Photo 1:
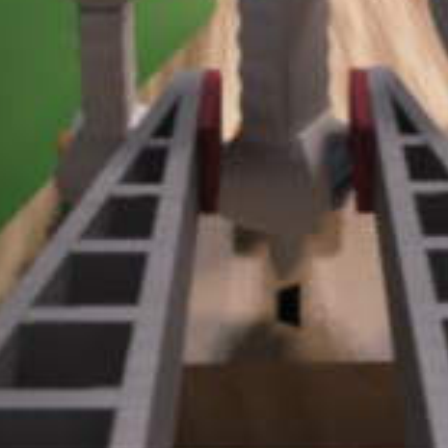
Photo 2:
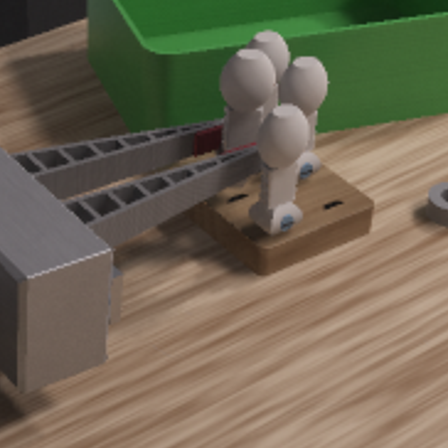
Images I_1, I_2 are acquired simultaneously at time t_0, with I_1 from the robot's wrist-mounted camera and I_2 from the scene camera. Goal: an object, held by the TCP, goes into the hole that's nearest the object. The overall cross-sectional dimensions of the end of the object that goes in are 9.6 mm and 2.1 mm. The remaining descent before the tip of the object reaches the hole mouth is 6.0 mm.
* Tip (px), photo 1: (288, 270)
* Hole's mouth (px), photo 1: (288, 305)
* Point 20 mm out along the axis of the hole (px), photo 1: (286, 167)
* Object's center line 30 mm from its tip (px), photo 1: (285, 51)
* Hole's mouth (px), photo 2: (236, 198)
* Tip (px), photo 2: (235, 187)
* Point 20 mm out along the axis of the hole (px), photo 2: (239, 159)
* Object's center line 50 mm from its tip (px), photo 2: (247, 84)
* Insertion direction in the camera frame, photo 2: [0.00, 0.78, 0.62]
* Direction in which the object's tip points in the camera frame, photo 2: [-0.04, 0.79, 0.61]
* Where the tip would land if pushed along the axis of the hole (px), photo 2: (234, 199)
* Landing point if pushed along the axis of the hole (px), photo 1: (288, 310)
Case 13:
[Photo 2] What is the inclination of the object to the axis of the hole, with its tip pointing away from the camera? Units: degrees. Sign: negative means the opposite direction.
-1
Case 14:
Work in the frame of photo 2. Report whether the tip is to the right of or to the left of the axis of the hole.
Left
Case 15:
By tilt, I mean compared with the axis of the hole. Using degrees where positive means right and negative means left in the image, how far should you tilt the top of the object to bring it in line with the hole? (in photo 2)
-2°
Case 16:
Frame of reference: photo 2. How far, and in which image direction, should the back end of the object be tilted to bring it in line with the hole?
2° to the left
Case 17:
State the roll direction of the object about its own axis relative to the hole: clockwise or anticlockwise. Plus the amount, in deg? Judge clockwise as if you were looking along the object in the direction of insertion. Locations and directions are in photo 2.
Clockwise, 25 deg
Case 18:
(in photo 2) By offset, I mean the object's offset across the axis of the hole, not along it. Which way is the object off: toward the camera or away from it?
Toward the camera, 1 mm.
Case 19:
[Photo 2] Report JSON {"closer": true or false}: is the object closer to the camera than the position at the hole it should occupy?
{"closer": true}
